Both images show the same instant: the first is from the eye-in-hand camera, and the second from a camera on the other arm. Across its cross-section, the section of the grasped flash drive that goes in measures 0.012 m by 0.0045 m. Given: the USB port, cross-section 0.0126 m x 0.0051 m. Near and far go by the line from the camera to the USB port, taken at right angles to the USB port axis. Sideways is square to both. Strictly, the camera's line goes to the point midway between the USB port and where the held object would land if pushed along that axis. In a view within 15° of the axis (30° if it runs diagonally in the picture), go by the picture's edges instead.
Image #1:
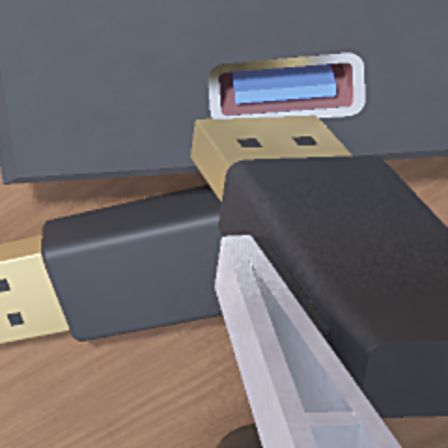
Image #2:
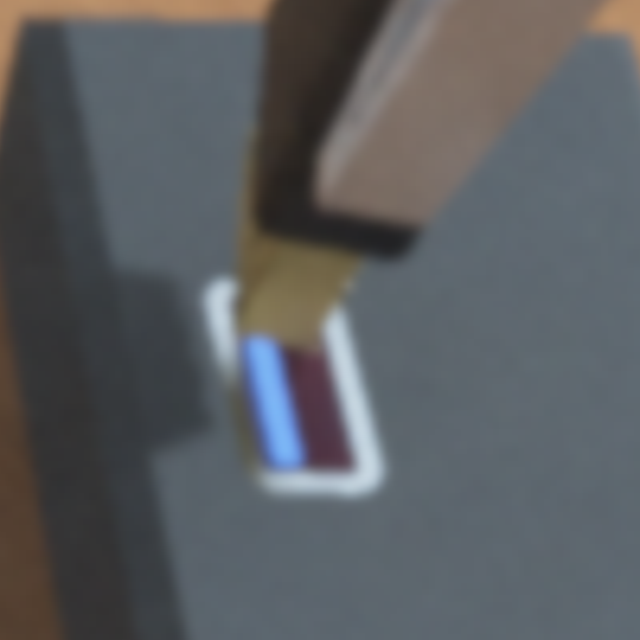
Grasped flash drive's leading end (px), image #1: x=252, y=136
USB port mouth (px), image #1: x=285, y=89
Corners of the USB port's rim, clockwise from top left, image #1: x=218, y=73, x=352, y=61, x=353, y=106, x=221, y=116
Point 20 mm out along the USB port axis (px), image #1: x=307, y=190
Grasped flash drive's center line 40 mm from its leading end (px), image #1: x=443, y=376
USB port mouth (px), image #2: x=292, y=384
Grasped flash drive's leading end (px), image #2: x=279, y=244
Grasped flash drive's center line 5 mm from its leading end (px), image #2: x=302, y=199
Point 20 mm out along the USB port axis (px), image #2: x=373, y=117
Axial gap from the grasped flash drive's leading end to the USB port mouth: 6.8 mm
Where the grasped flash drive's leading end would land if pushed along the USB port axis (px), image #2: x=253, y=331
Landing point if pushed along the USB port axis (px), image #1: x=247, y=104
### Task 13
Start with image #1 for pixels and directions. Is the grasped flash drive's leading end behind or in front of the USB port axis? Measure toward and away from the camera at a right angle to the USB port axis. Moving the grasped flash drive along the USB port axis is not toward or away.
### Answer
Behind
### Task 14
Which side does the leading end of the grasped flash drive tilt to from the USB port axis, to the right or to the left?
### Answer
Left
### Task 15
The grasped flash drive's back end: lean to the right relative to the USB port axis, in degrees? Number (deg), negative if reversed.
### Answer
15
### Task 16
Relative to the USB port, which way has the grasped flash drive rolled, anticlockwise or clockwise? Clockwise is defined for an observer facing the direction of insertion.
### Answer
Clockwise
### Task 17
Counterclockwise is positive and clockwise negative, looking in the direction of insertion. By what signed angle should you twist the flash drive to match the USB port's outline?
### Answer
+11°
